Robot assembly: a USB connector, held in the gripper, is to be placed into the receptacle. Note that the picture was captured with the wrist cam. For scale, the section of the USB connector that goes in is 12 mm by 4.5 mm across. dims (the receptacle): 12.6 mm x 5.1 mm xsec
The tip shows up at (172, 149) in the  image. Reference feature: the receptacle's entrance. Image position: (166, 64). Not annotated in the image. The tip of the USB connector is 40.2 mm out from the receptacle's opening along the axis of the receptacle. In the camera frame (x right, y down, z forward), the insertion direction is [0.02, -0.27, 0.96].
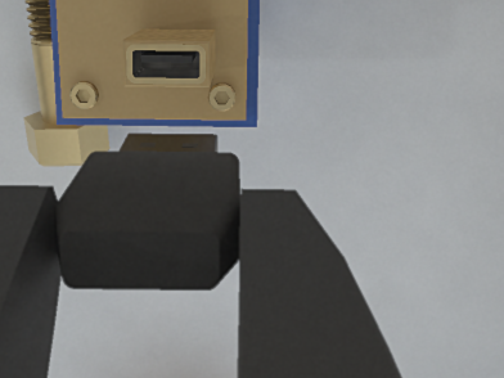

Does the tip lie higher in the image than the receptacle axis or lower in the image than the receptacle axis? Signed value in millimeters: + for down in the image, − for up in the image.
6

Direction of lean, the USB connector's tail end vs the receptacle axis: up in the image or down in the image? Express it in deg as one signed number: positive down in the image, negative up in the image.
2

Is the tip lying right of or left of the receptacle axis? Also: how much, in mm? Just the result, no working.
Right, 5 mm

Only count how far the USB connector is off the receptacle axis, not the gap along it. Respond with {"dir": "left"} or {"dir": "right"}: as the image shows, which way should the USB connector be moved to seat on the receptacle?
{"dir": "left"}

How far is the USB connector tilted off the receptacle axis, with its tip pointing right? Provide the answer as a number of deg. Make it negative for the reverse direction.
-1
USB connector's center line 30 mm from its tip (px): (145, 243)
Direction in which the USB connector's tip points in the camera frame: [0.01, -0.31, 0.95]
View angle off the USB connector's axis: 18°
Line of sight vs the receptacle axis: 10°
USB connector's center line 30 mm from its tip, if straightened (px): (139, 231)
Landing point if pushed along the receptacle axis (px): (194, 95)
